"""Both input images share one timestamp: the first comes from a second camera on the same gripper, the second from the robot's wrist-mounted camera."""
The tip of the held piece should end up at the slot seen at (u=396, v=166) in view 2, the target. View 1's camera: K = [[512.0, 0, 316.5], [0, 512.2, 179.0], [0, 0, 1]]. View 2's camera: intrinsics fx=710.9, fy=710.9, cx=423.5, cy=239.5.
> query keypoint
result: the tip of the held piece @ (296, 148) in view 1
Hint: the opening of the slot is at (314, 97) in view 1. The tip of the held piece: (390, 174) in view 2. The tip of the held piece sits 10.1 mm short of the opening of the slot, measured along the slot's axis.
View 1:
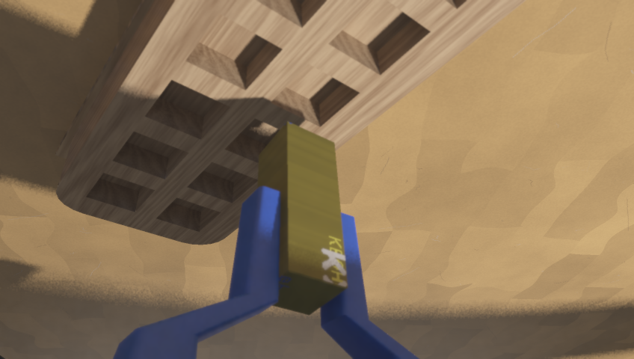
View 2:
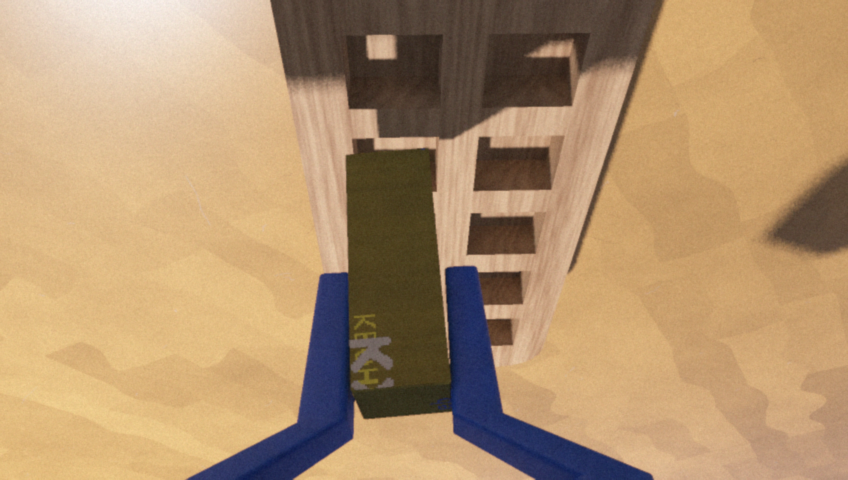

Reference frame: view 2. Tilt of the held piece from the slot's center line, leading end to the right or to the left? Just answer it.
Left
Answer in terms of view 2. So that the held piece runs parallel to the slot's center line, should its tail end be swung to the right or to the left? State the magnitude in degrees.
3 degrees left
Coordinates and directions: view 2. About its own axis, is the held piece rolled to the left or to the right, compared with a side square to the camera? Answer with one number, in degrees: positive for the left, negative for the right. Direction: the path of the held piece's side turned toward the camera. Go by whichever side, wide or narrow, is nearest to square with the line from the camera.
+3
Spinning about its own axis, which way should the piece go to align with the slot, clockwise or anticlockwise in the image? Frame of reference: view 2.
It should go clockwise.
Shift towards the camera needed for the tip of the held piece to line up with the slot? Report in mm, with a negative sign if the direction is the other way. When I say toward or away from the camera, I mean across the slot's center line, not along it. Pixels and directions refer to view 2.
-9.6
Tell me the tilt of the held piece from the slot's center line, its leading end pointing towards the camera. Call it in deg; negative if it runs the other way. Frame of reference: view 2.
+5
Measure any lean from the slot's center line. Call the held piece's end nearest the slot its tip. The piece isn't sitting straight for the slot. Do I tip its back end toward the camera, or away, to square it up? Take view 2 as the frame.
Toward
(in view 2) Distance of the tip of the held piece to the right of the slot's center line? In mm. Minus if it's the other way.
-1.1
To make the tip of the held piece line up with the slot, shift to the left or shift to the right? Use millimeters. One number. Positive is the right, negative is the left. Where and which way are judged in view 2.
+1.1
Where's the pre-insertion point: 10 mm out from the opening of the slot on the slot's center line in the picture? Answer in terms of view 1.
(315, 126)
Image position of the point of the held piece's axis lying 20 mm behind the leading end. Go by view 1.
(297, 209)
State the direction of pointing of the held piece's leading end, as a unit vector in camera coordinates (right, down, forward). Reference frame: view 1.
[-0.04, -0.76, 0.65]
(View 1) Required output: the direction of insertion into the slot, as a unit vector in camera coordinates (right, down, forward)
[-0.03, -0.82, 0.57]
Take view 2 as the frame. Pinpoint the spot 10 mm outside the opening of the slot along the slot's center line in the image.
(396, 205)
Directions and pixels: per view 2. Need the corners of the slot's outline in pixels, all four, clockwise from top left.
(351, 138), (439, 137), (436, 191), (357, 193)
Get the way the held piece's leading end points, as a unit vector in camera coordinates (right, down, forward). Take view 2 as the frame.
[-0.07, -0.86, 0.50]
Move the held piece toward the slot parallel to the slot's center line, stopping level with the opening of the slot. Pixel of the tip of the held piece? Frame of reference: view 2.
(390, 133)
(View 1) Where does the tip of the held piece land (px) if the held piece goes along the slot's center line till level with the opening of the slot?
(296, 119)
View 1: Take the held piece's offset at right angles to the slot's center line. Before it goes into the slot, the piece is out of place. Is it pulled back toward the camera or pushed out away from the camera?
Pushed out
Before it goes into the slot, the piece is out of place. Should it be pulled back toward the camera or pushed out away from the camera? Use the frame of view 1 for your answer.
Pulled back
